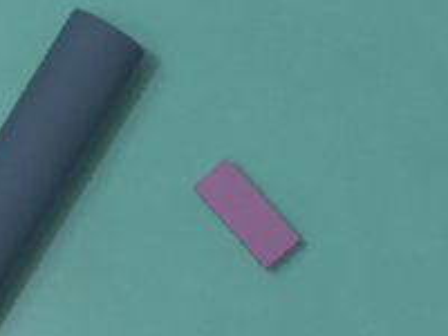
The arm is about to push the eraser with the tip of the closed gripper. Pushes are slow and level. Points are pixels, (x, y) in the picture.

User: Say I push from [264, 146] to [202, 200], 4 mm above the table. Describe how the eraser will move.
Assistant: It slides, and turns counterclockwise by about 50° (seen from above).
